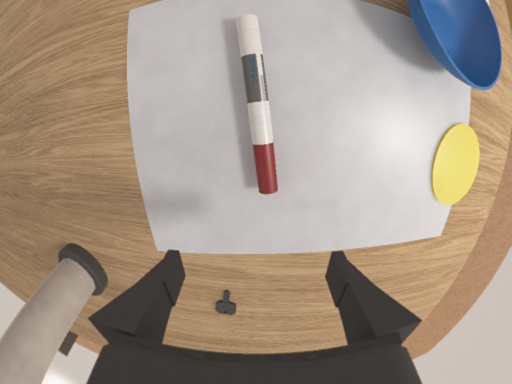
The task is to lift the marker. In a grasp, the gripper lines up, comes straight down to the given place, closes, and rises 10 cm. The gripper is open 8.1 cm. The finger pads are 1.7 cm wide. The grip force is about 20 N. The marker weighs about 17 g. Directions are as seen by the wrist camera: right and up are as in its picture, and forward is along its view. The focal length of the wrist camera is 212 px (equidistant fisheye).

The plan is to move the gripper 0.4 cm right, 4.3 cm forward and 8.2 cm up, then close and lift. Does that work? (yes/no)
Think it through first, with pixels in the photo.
Open fingertips: (207, 135) and (315, 136)
Their height above the table: 1.4 cm
Way in: clear.
The fingers overlap it by 0.3 cm from their tips.
They meet a corner or a slope.
That's too steep for friction to hold.
Answer: no

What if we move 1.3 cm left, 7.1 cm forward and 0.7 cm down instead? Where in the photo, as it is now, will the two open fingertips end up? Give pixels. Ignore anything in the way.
(195, 244) and (286, 246)

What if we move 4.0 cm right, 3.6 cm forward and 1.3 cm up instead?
(255, 231) and (361, 228)

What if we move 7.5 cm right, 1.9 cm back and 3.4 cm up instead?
(333, 205) and (447, 202)

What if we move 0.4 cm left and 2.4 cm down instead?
(180, 300) and (317, 302)

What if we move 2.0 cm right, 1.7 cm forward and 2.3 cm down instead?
(223, 289) and (344, 285)

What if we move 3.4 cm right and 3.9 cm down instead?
(243, 324) and (368, 313)

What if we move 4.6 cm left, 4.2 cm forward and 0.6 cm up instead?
(147, 234) and (248, 239)

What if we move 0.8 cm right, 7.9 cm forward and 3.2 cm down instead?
(221, 269) and (307, 268)
